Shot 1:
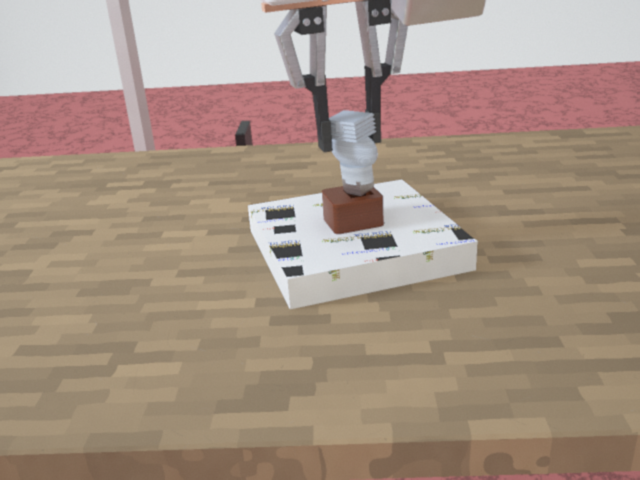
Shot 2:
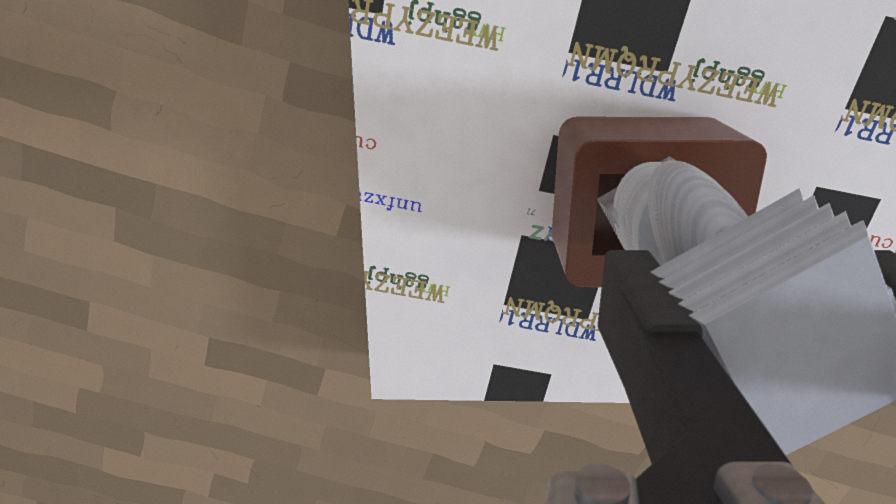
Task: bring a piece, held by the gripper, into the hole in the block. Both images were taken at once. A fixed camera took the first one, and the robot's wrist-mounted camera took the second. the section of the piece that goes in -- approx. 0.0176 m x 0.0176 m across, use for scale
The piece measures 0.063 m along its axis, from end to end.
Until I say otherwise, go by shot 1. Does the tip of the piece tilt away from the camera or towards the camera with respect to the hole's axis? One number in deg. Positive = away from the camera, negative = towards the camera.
2
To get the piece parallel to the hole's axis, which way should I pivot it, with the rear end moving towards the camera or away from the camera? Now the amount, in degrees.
Away, 2 degrees
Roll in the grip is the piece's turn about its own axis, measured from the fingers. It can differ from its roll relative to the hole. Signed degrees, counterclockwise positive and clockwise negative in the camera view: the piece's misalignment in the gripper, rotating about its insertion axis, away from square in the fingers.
32°
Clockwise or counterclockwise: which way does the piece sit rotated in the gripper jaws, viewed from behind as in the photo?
Counterclockwise
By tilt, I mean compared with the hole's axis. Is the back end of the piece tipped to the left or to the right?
left
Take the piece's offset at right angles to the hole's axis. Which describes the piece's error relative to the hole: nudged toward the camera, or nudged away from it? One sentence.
It's nudged toward the camera.
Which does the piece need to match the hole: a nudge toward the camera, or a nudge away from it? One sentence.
It needs a nudge away from the camera.
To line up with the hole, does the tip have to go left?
Yes
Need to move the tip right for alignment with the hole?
No
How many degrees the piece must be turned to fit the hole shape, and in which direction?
32° clockwise
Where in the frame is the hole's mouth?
[358, 192]
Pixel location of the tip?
[359, 190]
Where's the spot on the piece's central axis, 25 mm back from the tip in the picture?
[355, 162]
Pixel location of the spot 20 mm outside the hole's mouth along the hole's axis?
[357, 168]
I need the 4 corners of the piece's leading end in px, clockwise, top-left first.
[346, 193], [358, 185], [372, 188], [361, 196]
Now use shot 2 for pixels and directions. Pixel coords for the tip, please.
[644, 205]
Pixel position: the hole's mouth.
[639, 216]
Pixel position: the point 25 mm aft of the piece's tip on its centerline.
[693, 248]
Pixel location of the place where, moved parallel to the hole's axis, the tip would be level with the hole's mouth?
[641, 202]
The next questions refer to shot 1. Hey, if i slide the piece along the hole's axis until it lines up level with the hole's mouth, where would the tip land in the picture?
[359, 193]
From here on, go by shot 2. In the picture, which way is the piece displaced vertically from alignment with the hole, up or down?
Up
